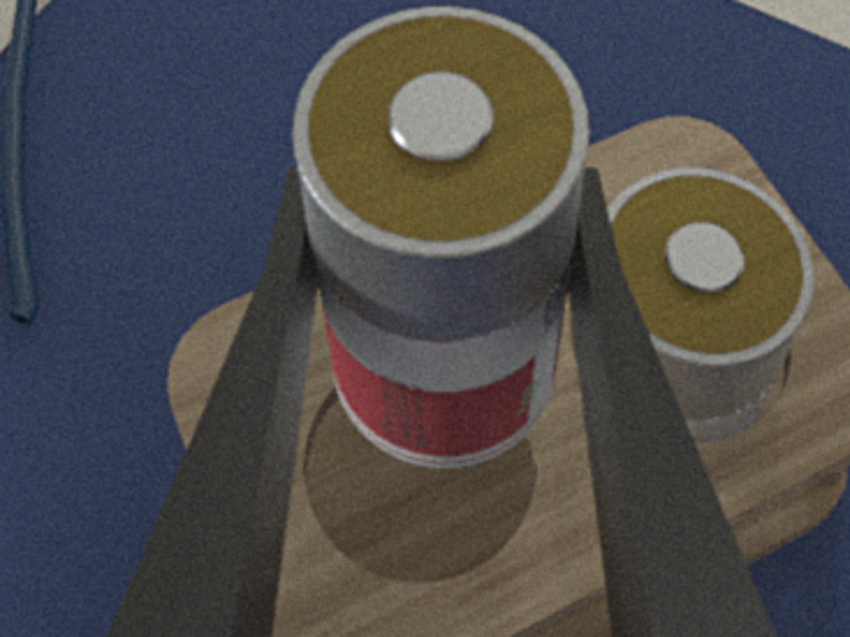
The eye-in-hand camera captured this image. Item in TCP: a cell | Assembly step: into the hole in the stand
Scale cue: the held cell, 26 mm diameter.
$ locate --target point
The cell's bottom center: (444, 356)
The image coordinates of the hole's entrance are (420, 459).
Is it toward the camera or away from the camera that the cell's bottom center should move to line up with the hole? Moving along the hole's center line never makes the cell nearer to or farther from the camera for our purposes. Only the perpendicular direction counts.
toward
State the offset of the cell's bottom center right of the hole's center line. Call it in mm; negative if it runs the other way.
3
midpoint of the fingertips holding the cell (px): (442, 195)
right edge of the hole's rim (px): (536, 458)
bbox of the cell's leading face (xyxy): [333, 255, 555, 468]
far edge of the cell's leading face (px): (442, 255)
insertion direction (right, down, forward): [0.01, 0.64, 0.77]
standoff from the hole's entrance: 17 mm
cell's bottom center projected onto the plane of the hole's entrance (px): (444, 412)
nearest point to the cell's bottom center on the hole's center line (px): (418, 406)
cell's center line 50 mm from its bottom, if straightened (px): (445, 121)
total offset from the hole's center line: 7 mm
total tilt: 1°
